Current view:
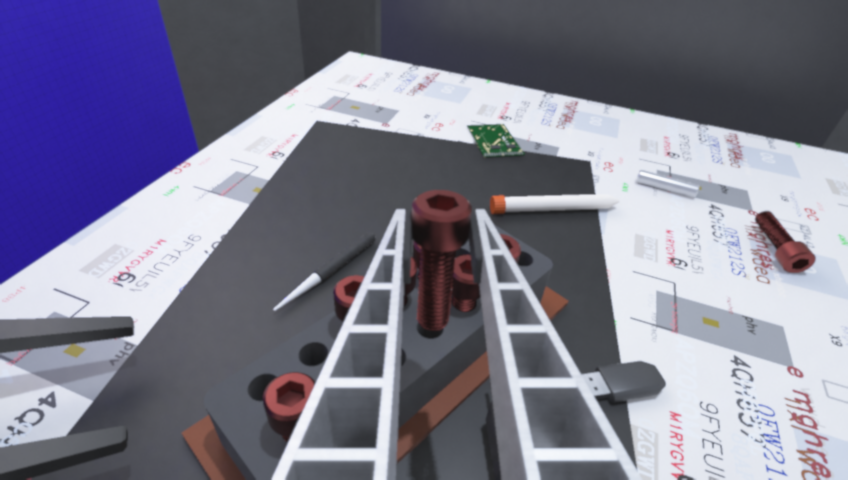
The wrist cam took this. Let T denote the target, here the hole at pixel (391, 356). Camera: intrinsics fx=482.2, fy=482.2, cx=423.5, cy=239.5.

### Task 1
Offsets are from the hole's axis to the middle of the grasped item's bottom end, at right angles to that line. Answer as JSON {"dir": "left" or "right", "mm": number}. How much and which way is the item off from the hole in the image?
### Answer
{"dir": "right", "mm": 15.1}

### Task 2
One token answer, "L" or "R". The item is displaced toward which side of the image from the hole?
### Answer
R

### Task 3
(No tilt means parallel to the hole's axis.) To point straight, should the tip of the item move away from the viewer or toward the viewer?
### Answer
away

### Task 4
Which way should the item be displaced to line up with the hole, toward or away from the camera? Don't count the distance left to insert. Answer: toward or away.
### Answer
away

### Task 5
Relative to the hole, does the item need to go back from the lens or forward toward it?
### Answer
Back from the lens, 8.3 mm.

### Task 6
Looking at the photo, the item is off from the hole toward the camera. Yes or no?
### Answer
Yes
